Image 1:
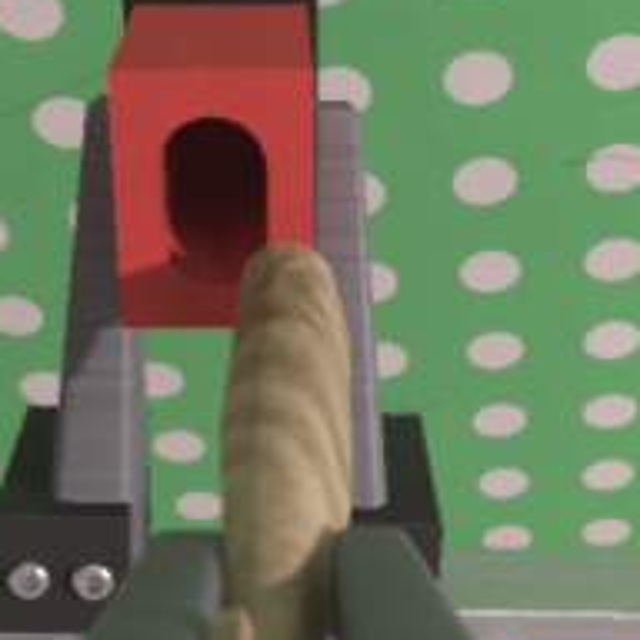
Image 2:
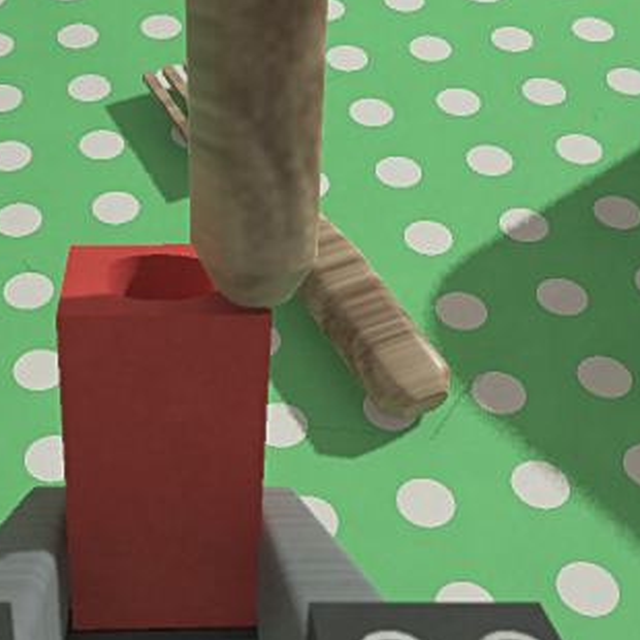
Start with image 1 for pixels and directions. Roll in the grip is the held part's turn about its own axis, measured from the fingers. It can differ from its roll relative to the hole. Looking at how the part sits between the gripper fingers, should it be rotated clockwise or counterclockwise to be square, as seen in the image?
Clockwise

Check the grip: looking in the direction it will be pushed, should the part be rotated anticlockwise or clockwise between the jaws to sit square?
It should be rotated clockwise between the jaws.

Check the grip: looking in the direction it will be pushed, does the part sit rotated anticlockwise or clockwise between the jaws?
It sits rotated anticlockwise between the jaws.

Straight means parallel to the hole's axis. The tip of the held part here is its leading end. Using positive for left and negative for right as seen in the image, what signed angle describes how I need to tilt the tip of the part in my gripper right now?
2°

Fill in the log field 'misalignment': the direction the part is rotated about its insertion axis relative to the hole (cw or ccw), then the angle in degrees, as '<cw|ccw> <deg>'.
ccw 15

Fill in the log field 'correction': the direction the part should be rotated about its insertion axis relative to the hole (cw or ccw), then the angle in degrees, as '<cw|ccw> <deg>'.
cw 15

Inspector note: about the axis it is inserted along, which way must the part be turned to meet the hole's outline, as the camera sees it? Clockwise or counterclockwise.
clockwise

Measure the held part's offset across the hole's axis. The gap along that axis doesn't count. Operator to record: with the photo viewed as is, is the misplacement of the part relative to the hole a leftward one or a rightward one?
Rightward

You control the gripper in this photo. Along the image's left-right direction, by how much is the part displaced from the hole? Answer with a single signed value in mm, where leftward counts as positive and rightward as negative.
-9.0 mm

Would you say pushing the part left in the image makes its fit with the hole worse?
No

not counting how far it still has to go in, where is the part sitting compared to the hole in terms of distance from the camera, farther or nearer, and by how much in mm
farther, 9.8 mm

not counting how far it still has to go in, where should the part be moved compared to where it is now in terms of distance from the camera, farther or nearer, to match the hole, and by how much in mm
nearer, 9.8 mm

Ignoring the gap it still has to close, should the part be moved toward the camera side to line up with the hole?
Yes
